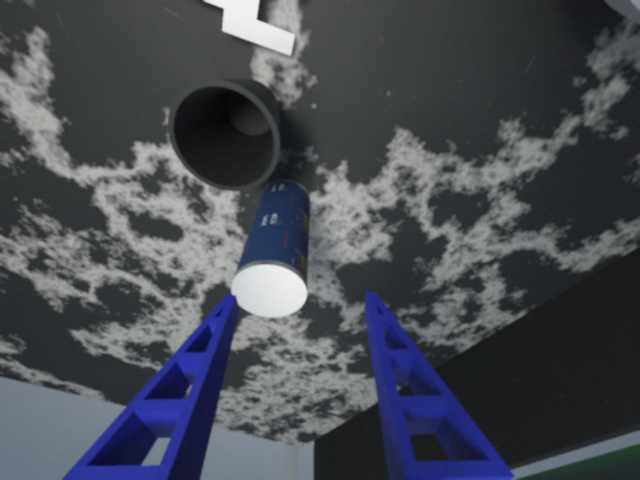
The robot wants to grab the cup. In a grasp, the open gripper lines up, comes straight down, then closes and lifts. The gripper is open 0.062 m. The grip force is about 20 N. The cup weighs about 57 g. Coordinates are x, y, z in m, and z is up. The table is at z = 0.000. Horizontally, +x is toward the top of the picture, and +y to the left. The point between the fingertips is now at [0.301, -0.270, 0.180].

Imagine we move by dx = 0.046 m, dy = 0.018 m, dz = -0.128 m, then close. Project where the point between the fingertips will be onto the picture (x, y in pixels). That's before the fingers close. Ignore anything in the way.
[282, 130]

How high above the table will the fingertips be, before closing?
0.052 m

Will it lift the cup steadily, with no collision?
Yes.
